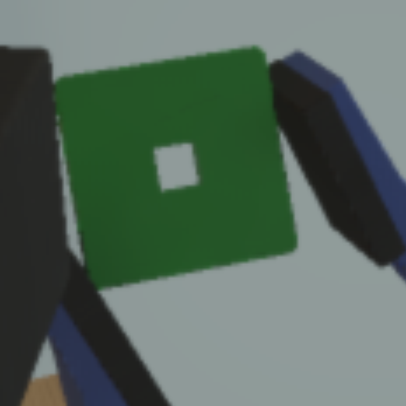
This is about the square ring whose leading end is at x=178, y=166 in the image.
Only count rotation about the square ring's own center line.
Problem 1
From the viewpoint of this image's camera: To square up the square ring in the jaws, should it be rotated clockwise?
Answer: No
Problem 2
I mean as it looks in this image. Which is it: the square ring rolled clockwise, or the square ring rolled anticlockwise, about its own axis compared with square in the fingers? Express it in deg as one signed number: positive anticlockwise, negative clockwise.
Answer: -23
